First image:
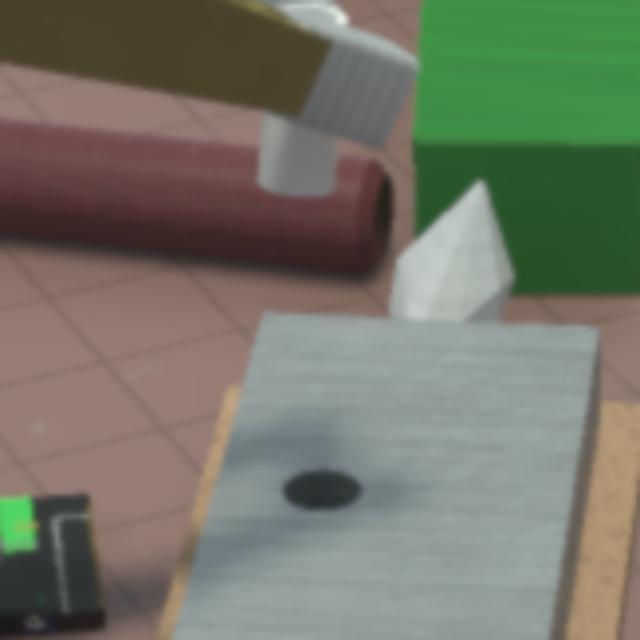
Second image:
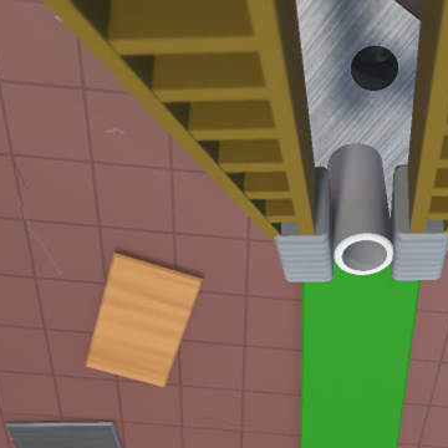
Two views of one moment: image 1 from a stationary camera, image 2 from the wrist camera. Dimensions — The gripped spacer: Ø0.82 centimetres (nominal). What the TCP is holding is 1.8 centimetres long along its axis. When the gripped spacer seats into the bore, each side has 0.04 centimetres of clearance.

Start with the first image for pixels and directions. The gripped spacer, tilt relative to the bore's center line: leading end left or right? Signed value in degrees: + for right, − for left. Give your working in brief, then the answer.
Leading end at [296, 184]
10 mm back along its center line: [303, 93]
If it were straight, that would be at [292, 98]
The difference has a component of 10.9 px right
At about 9.53 px/mm, that's 10.9 / 9.53 = 1.1 mm
Its rear end leans asin(1.1 / 10) = 6° that way, so its leading end points left
Answer: -6
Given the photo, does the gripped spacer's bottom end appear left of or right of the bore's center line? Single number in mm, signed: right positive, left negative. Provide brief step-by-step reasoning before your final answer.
Leading end at [296, 184], bore at [322, 490]
Gap along the axis ≈ 40.9 mm
Pushed straight in, it lands at [310, 514]
Its miss has a component of 12.4 px left
Scale that way ≈ 8.94 px/mm
Offset = 12.4 / 8.94 = 1.4 mm
Answer: -1.4
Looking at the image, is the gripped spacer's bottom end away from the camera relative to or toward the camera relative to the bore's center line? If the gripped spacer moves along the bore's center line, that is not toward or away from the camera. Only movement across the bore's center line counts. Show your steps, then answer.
The first image: leading end at [296, 184], bore at [322, 490]
The second image: leading end at [354, 164], bore at [374, 68]
Let g be the gap along the axis, d the offset away from the first image's camera, and s the offset to the right in the first image
s ≈ -1.4 mm
In the first image it looks 32.5 mm out along the axis: 0.86 g + 0.51 d = 32.5
In the second image it looks -3.5 mm across the axis (right is positive): 0.84 d - 0.55 s = -3.5
Solving: g = 40.8 mm, d = -5.1 mm
Answer: Toward
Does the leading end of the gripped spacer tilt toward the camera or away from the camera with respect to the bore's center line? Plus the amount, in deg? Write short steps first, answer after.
If it were straight, the gripped spacer would be seen about 63° from end-on
It's seen about 71° from end-on
Its rear end leans 71 - 63 = 8° away from the camera, so its leading end points toward the camera
Answer: Toward, 8°
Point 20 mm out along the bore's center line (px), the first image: [315, 333]
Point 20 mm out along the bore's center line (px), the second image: [376, 119]
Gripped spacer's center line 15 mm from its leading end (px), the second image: [362, 237]
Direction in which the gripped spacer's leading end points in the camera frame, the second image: [-0.05, -0.78, 0.63]
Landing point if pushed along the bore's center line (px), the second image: [354, 49]
